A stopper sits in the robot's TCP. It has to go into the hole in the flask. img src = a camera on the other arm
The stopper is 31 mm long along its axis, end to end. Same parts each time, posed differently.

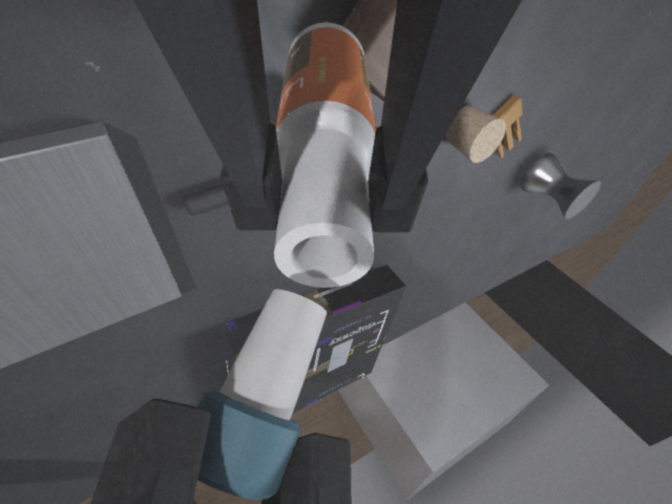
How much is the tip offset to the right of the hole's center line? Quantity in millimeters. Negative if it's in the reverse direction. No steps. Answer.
-4.4
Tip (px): (299, 302)
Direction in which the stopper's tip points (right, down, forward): [0.36, -0.87, 0.34]

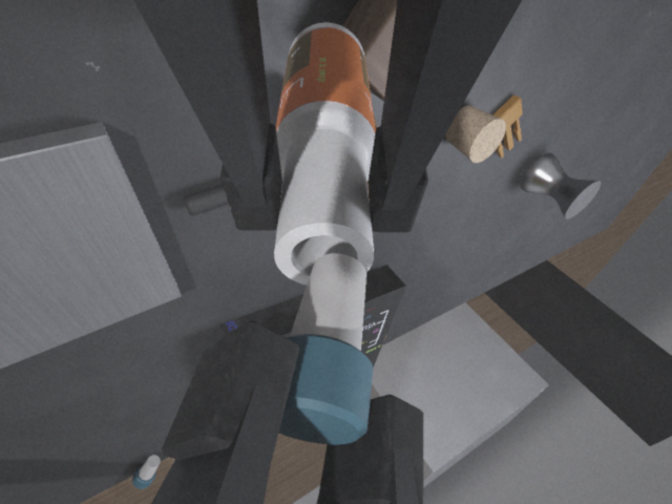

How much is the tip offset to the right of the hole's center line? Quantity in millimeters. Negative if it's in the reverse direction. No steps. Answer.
3.1
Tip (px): (339, 271)
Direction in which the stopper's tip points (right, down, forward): [0.16, -0.75, 0.65]

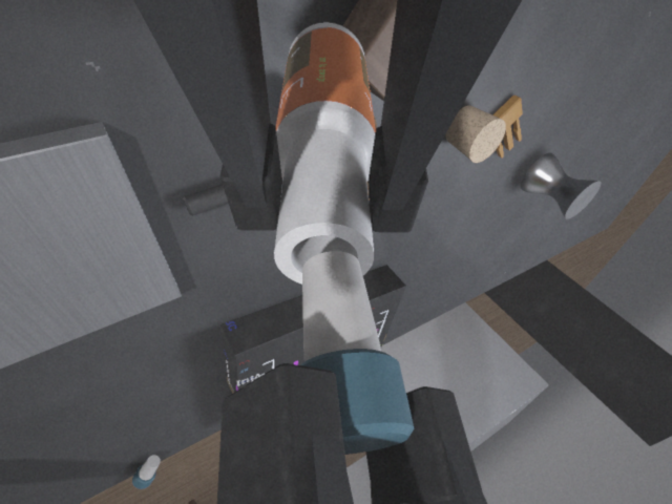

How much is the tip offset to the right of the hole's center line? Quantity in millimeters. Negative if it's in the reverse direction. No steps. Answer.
1.3
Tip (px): (331, 268)
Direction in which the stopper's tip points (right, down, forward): [-0.12, -0.82, 0.57]
